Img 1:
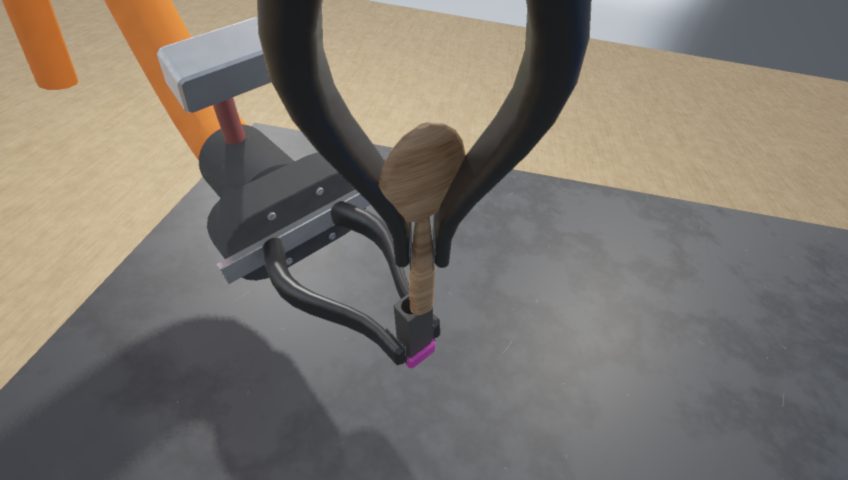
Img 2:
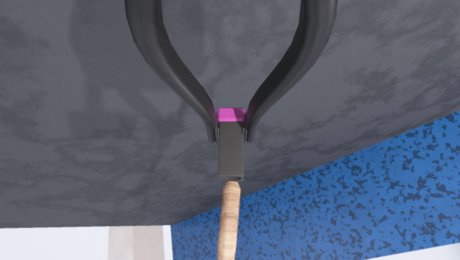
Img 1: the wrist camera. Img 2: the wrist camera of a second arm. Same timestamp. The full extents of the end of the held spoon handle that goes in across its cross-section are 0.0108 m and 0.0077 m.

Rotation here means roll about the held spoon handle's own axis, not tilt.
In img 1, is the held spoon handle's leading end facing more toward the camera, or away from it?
away

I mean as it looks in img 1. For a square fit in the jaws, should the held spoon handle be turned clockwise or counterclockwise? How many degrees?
clockwise, 26.3 degrees
